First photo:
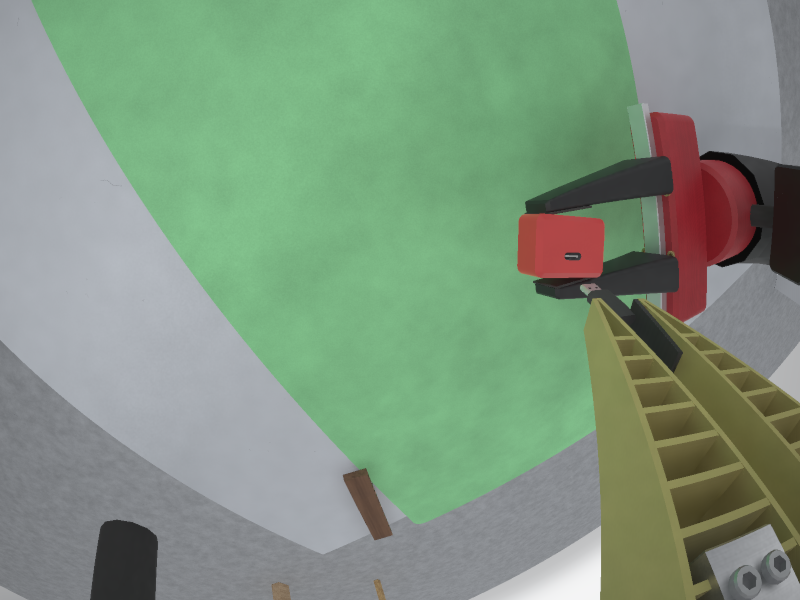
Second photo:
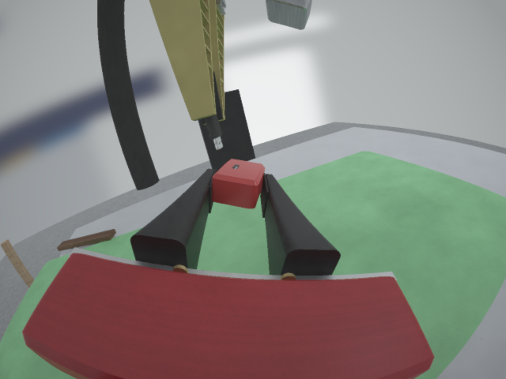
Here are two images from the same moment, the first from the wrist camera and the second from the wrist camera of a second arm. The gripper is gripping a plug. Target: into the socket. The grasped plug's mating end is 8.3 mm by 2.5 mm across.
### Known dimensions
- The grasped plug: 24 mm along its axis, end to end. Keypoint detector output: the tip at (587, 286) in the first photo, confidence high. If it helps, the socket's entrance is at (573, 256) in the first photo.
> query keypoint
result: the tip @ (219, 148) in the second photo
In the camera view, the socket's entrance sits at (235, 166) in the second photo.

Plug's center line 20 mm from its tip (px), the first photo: (618, 314)
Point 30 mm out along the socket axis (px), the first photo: (624, 264)
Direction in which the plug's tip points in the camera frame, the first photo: [-0.23, -0.52, 0.82]
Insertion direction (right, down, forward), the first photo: [-0.23, -0.18, 0.96]
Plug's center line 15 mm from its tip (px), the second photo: (212, 124)
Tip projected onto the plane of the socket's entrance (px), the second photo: (218, 164)
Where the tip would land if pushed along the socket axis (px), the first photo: (572, 282)

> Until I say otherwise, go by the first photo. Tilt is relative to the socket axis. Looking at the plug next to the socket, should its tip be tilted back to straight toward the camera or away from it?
Its tip should be tilted back away from the camera.

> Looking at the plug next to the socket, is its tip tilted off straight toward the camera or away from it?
Its tip is tilted off toward the camera.

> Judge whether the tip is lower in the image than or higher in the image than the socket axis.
Lower

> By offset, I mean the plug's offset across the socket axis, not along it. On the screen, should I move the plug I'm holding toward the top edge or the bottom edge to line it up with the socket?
top

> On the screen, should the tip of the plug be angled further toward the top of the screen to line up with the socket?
No

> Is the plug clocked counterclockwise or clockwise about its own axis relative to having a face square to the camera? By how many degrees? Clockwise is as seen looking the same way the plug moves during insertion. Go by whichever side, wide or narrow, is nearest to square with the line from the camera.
Counterclockwise, 31.8°

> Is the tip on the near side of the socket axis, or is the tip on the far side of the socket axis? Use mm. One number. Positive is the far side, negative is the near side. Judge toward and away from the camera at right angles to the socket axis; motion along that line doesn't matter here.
2
